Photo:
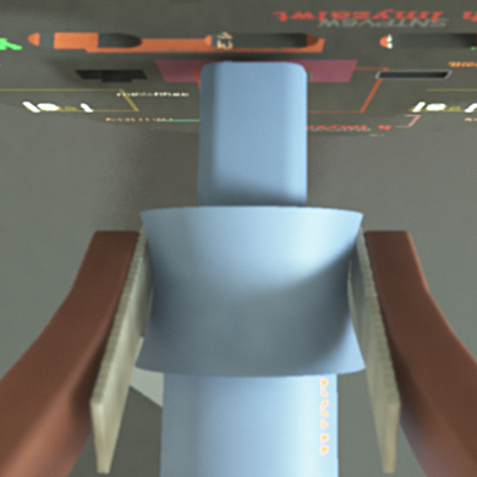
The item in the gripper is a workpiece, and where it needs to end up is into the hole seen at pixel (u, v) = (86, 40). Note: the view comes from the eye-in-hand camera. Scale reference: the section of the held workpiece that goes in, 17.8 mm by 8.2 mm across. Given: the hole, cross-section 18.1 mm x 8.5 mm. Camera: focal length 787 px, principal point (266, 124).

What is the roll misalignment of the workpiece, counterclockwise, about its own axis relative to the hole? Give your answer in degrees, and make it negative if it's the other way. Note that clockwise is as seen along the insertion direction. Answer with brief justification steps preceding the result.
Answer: Across its tip, its midline runs from (203, 68) to (302, 68)
Matched to the hole, that would run from (203, 68) to (302, 68)
So it's rolled about 0°
So: 0
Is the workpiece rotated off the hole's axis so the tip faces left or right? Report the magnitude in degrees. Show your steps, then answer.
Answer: Tip at (253, 68)
50 mm back along its center line: (249, 378)
If it were straight, that would be at (252, 378)
The difference has a component of 2.3 px left
At about 6.37 px/mm, that's 2.3 / 6.37 = 0.4 mm
Its rear end leans asin(0.4 / 50) = 0° that way
So: 0°
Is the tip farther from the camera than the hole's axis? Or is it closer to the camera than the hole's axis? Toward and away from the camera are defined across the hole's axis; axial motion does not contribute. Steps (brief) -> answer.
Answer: Tip at (253, 68), hole at (86, 40)
Gap along the axis ≈ 2.2 mm
Pushed straight in, it lands at (253, 55)
Its miss has a component of 9.0 px farther from the camera
Scale that way ≈ 1.73 px/mm
Offset = 9.0 / 1.73 = 5.2 mm
So: farther
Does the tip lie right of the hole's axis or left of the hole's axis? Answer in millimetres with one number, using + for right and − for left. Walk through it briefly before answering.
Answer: Tip at (253, 68), hole at (86, 40)
Gap along the axis ≈ 2.2 mm
Pushed straight in, it lands at (253, 55)
Its miss has a component of 167.5 px right
Scale that way ≈ 6.16 px/mm
Offset = 167.5 / 6.16 = 27.2 mm
So: 27.2
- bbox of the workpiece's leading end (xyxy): [203, 62, 302, 74]
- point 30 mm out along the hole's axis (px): (77, 232)
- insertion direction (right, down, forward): [0.00, -0.98, 0.19]
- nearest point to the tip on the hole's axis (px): (85, 54)
